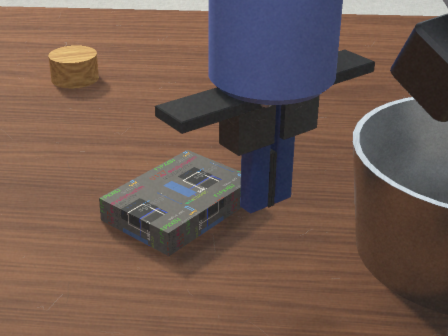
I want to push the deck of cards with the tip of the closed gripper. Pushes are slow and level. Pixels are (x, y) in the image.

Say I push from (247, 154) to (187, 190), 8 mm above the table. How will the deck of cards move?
It slides along with almost no turn.
